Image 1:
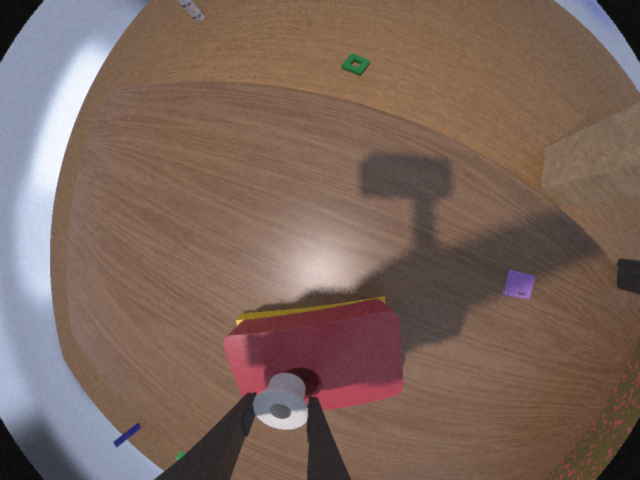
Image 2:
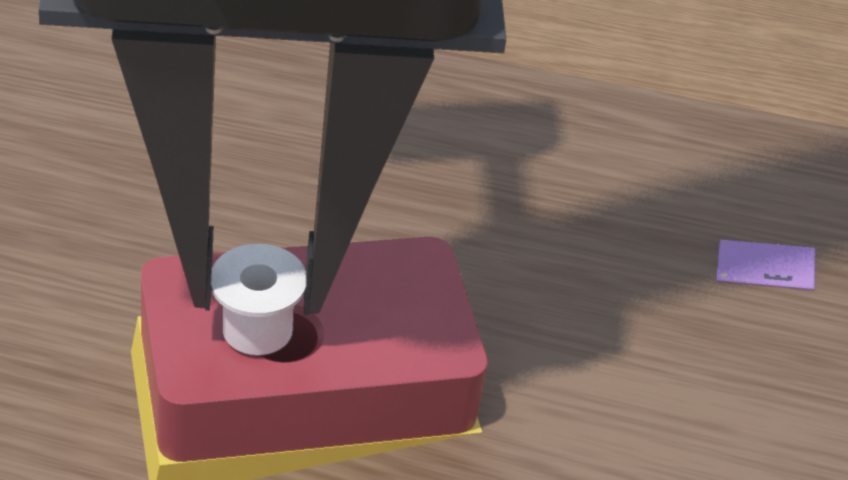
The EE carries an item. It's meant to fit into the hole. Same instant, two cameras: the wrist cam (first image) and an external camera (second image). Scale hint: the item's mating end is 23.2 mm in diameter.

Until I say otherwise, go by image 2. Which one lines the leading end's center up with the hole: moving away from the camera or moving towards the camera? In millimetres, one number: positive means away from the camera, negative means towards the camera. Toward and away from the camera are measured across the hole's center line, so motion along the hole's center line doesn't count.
1.6
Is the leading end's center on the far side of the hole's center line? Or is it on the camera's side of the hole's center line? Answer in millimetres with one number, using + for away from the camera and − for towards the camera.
-1.6
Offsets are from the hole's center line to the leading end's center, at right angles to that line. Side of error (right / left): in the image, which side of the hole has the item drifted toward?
Left
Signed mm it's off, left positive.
8.7 mm
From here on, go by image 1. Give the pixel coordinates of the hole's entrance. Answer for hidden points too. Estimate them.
(301, 383)
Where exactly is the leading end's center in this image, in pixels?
(287, 387)
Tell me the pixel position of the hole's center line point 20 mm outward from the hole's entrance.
(298, 403)
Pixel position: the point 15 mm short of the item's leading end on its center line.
(283, 401)
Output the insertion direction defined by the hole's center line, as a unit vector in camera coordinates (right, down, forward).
[0.00, 0.00, 1.00]
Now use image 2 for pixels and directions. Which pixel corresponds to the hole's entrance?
(283, 332)
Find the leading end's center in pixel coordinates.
(257, 329)
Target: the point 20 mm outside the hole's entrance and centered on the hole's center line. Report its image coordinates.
(286, 291)
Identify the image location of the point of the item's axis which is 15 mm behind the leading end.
(258, 297)
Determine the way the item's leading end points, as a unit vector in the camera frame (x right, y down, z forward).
[-0.08, 0.71, 0.70]
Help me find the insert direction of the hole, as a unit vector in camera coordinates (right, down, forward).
[-0.11, 0.71, 0.70]
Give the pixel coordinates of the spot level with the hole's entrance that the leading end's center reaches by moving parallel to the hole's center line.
(257, 334)
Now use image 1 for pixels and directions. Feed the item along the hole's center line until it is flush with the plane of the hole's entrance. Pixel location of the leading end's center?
(287, 384)
